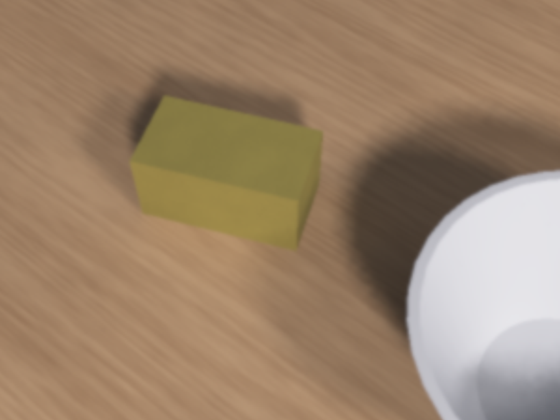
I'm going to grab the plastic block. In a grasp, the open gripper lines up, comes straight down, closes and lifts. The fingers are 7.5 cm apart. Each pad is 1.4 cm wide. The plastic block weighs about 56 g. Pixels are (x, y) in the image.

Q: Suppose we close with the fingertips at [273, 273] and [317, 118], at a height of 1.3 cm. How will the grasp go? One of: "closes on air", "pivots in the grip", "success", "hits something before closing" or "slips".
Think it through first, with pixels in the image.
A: Way in: clear.
The fingers overlap it by 1.8 cm from their tips.
Width at the pads: 3.3 cm
Once gripped, the pads press on it head-on.
Weight: about 56 g
Center of mass: [230, 173], 2.7 cm horizontally from the middle of where it's gripped
The pads can hold that.
Answer: success
